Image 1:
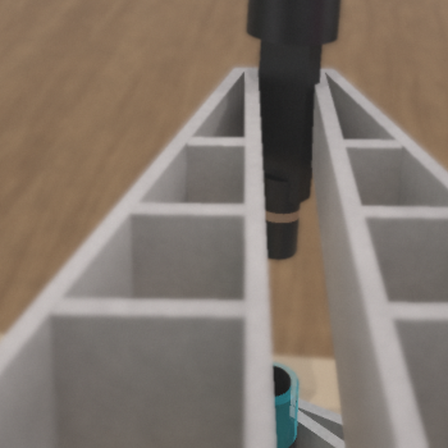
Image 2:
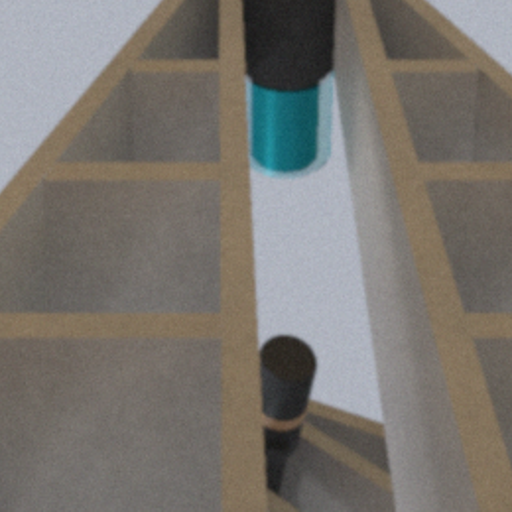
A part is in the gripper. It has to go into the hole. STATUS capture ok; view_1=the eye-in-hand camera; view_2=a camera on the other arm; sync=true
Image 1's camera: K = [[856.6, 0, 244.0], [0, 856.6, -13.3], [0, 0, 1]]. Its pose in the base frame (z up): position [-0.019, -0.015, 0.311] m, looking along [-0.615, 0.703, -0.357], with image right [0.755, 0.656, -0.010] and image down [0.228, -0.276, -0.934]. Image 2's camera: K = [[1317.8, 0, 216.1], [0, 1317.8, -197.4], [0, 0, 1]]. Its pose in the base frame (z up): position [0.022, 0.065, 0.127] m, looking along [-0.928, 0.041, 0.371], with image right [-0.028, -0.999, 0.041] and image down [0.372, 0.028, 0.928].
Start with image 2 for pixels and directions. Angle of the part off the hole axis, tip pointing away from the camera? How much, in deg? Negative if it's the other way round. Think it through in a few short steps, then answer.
Tip at [288, 357]
10 mm back along its center line: [273, 423]
If it were straight, that would be at [286, 429]
The difference has a component of 4.5 px away from the camera
At about 7.58 px/mm, that's 4.5 / 7.58 = 0.6 mm
Its back end leans asin(0.6 / 10) = 3° that way, so its tip points toward the camera
=> -3

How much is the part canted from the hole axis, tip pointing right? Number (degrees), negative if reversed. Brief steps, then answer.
Tip at [288, 357]
10 mm back along its center line: [273, 423]
If it were straight, that would be at [286, 429]
The difference has a component of 14.0 px left
At about 9.37 px/mm, that's 14.0 / 9.37 = 1.5 mm
Its back end leans asin(1.5 / 10) = 9° that way, so its tip points right
=> 9

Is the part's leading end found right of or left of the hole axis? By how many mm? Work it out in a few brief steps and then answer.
Tip at [288, 357], hole at [284, 151]
Gap along the axis ≈ 25.1 mm
Pushed straight in, it lands at [293, 157]
Its miss has a component of 9.4 px right
Scale that way ≈ 10.32 px/mm
Offset = 9.4 / 10.32 = 0.9 mm
=> right, 0.9 mm

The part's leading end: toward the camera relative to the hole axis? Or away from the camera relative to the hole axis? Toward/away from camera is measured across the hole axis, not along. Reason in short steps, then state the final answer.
Image 2: tip at [288, 357], hole at [284, 151]
Image 1: tip at [275, 250], hole at [270, 380]
Let g be the gap along the axis, d the offset away from image 2's camera, and s the offset to the right in image 2
s ≈ 0.9 mm
In image 2 it looks 20.6 mm out along the axis: 0.8 g - 0.6 d = 20.6
In image 1 it looks 17.2 mm out along the axis: 0.72 g + 0.41 d - 0.56 s = 17.2
Solving: g = 25.1 mm, d = -0.9 mm
=> toward
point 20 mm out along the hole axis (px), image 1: [273, 273]
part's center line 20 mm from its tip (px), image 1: [285, 118]
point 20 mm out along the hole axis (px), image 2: [280, 312]
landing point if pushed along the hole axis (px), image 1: [271, 387]
